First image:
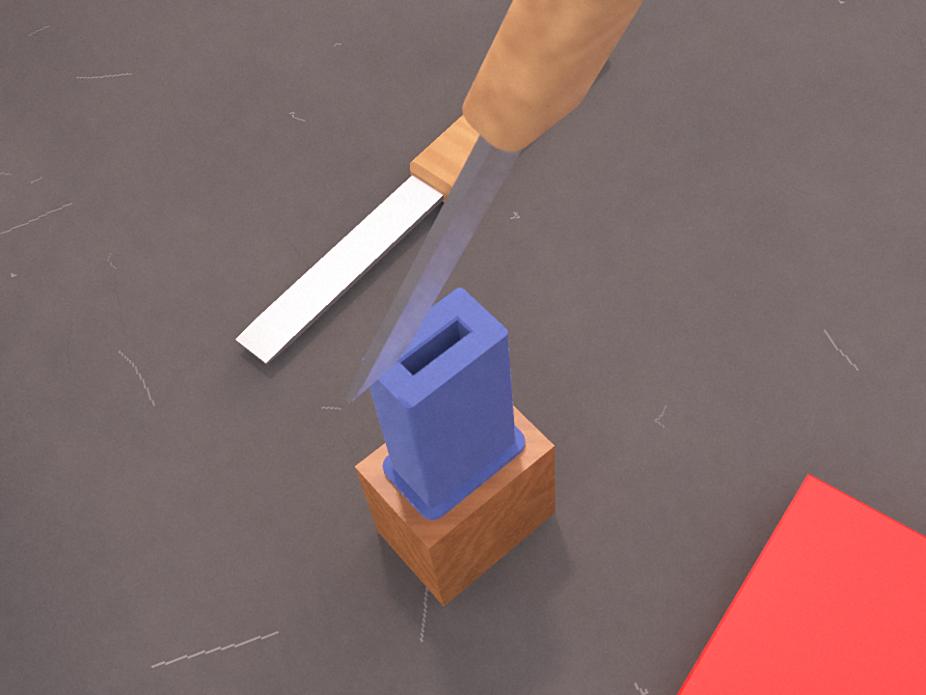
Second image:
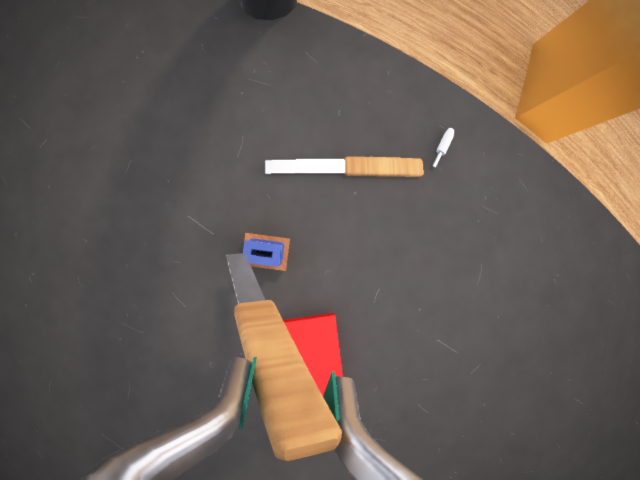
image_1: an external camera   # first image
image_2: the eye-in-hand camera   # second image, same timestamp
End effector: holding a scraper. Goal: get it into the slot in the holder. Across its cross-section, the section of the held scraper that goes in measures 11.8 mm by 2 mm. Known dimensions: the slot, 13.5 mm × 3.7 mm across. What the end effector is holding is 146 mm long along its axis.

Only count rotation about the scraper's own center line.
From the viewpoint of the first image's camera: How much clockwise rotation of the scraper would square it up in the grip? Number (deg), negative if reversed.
13
